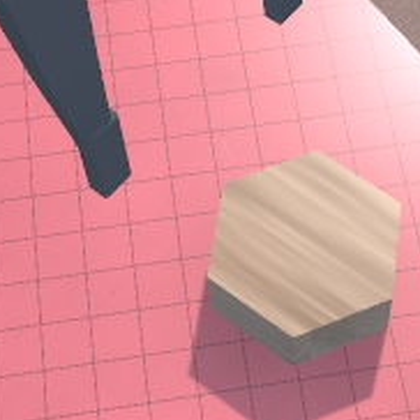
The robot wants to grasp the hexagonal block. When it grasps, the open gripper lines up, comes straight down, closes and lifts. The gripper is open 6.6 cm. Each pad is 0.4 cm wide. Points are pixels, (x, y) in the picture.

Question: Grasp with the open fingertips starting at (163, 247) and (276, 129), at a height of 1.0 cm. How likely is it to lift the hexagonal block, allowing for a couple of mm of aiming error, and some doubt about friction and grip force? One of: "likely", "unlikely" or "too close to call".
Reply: unlikely
